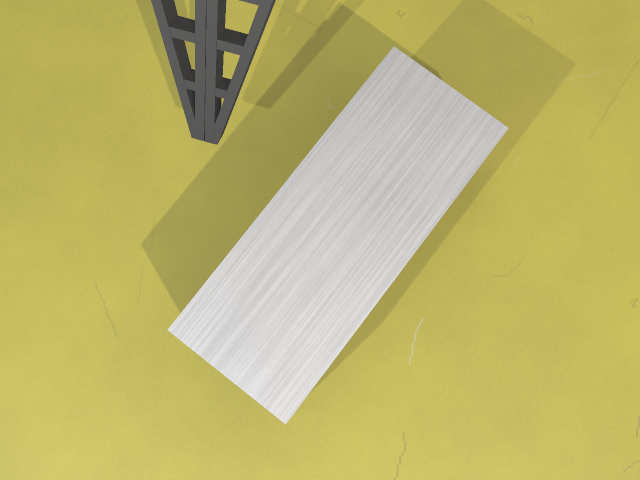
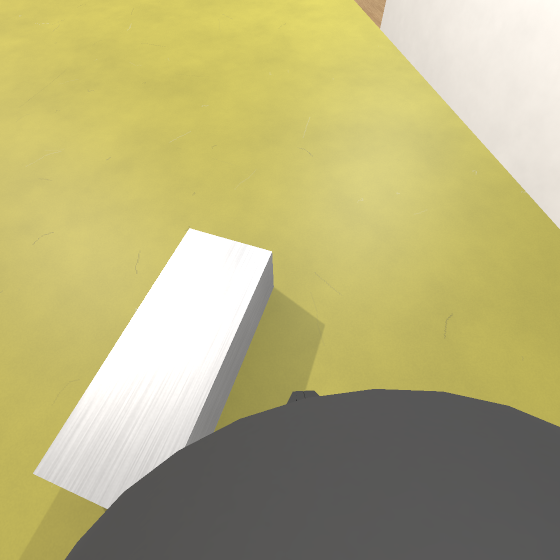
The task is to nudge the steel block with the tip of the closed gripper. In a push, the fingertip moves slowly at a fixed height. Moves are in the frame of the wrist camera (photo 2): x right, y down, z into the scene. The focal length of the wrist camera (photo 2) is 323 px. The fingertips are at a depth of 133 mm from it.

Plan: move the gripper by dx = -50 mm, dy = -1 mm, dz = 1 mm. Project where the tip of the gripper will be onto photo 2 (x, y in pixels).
[182, 394]

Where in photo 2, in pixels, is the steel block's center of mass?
[184, 356]

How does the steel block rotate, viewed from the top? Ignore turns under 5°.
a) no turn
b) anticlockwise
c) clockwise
c

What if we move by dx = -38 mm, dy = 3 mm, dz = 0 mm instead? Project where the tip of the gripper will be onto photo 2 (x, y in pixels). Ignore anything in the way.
[212, 404]

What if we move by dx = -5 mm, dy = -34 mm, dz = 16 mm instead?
[289, 312]

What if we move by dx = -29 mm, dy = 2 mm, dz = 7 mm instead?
[236, 397]
